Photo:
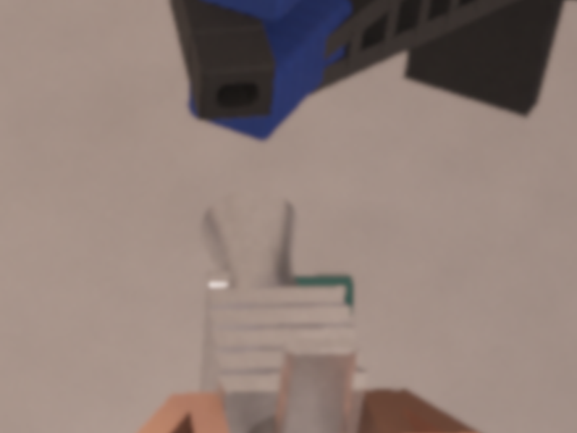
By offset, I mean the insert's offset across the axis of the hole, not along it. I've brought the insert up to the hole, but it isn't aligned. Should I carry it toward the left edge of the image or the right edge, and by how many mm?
The right edge, 2.0 mm

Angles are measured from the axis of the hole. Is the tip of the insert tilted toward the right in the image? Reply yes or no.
yes

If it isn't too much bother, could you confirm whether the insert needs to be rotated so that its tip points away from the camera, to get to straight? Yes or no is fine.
No

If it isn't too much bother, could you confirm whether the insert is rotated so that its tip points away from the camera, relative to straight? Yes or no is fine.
Yes
